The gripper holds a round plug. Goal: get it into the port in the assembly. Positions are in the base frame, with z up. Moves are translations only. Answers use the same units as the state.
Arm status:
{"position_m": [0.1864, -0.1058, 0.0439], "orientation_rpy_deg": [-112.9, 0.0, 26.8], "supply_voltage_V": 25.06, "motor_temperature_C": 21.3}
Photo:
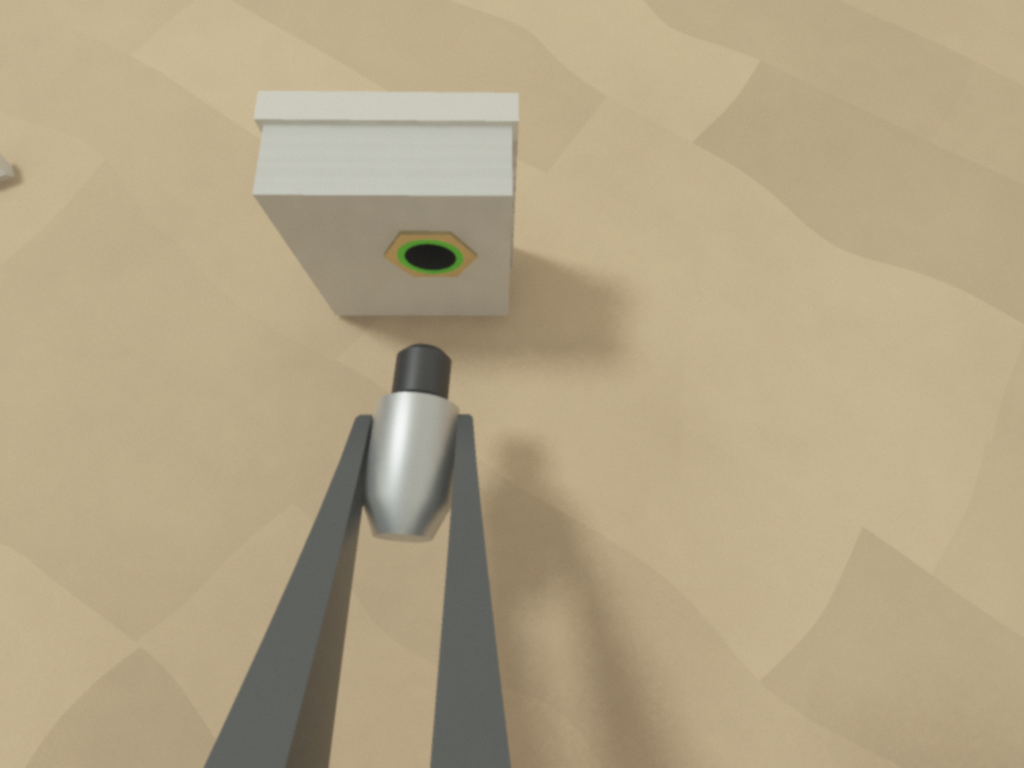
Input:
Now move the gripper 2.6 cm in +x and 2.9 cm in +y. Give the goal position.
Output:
[0.2124, -0.0768, 0.0439]

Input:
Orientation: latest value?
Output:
[-112.9, 0.0, 26.8]
